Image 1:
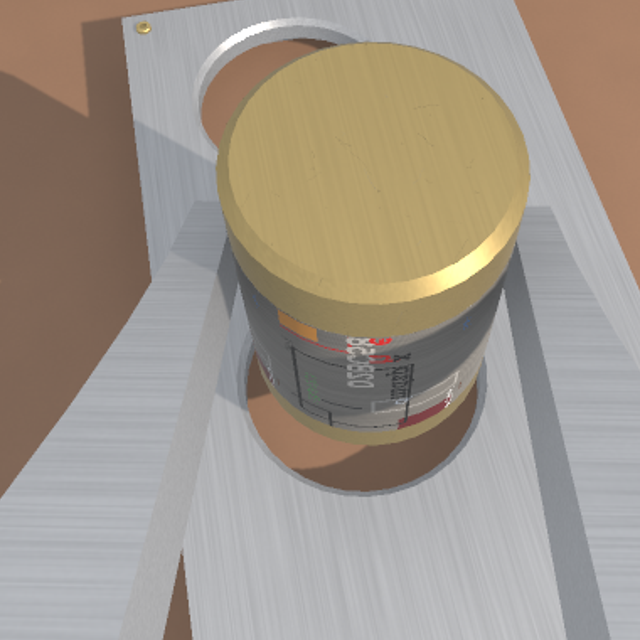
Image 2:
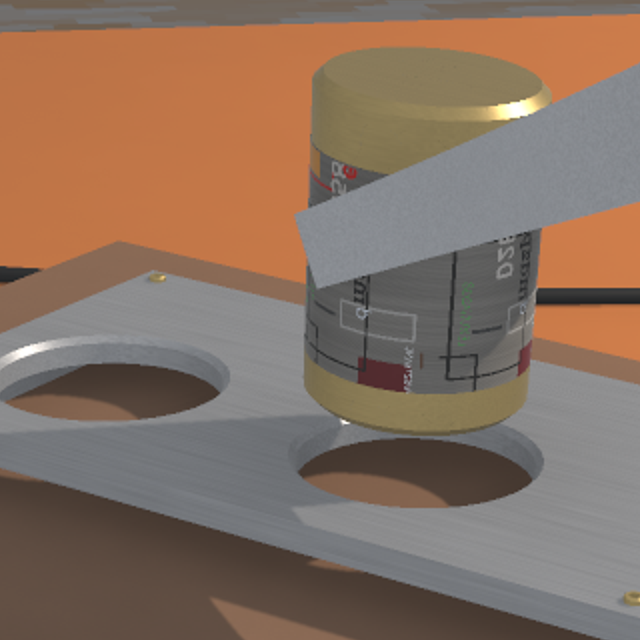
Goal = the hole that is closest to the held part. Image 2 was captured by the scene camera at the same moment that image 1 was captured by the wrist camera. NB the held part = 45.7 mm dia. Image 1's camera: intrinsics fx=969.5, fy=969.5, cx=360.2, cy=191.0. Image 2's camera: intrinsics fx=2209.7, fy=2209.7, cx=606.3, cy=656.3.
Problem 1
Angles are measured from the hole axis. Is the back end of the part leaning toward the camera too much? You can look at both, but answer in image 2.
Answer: Yes
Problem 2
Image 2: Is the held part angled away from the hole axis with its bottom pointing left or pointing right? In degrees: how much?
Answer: Left, 1.7°
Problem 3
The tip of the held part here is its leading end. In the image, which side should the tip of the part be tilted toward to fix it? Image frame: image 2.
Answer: Right
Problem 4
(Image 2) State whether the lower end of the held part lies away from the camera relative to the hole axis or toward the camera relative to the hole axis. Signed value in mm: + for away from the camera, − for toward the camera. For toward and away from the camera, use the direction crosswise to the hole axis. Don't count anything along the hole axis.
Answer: +2.5
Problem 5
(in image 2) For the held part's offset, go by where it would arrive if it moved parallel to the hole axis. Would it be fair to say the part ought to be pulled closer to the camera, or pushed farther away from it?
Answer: pulled
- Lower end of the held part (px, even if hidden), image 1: (369, 336)
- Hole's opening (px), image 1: (362, 371)
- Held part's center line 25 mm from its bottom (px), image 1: (370, 280)
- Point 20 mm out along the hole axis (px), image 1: (362, 329)
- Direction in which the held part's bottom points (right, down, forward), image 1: [0.00, 0.53, 0.85]
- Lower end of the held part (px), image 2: (415, 394)
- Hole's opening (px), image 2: (416, 455)
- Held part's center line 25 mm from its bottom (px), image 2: (422, 278)
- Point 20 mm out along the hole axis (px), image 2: (418, 364)
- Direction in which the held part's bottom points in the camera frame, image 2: [-0.09, 0.87, 0.49]
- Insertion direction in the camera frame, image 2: [-0.06, 0.88, 0.47]
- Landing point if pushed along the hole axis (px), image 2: (414, 451)
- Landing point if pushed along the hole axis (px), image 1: (369, 362)
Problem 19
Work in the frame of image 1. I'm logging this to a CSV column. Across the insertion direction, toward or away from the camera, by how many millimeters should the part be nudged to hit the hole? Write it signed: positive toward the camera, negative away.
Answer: 2.1
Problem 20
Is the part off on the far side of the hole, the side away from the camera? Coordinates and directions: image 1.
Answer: Yes
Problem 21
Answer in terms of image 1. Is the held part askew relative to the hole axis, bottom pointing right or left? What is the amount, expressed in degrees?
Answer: 0.0°
